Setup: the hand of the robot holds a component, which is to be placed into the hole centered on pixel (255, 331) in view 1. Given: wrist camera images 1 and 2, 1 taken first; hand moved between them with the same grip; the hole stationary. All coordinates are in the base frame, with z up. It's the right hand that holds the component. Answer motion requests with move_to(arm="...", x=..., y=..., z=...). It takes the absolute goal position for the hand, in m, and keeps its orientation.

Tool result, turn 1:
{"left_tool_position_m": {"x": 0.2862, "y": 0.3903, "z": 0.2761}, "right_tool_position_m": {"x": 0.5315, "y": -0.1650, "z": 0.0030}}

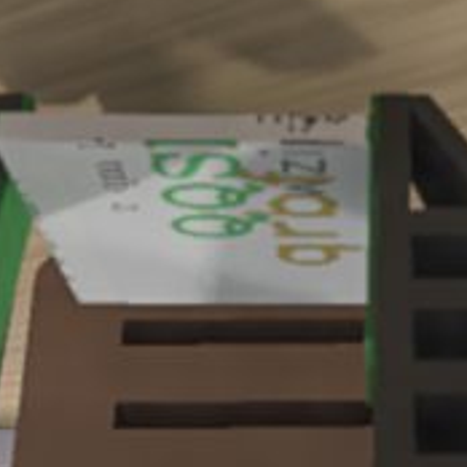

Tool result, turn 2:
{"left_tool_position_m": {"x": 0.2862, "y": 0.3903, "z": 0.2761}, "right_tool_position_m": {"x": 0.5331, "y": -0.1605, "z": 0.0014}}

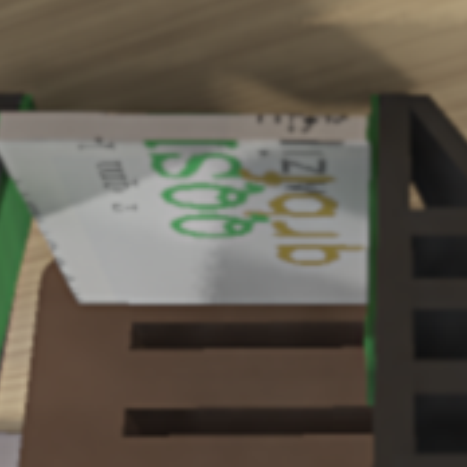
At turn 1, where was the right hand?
{"x": 0.5315, "y": -0.1650, "z": 0.0030}
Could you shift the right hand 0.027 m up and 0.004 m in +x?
move_to(arm="right", x=0.5371, y=-0.1605, z=0.0284)
